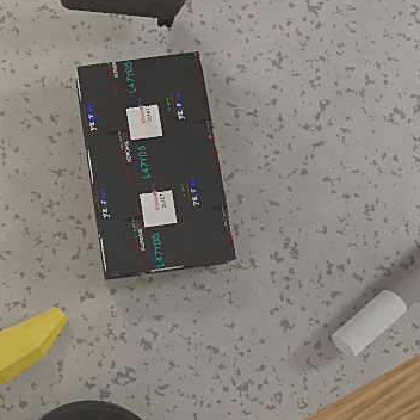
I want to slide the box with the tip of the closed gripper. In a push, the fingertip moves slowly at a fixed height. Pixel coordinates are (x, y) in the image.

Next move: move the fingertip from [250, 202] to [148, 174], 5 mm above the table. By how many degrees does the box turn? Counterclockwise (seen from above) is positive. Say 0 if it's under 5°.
-15
